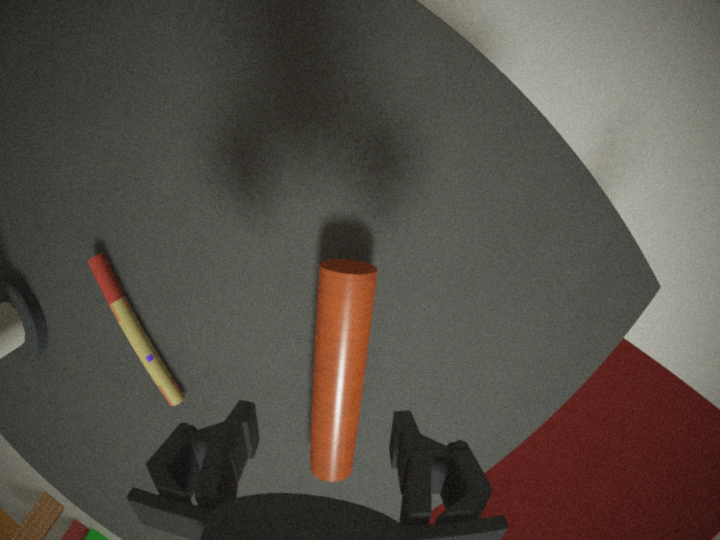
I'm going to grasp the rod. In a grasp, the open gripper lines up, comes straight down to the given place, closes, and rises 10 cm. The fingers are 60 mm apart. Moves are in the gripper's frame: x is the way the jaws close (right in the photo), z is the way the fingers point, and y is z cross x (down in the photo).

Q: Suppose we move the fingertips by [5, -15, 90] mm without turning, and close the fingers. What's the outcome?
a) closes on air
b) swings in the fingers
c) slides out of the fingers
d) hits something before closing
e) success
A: e
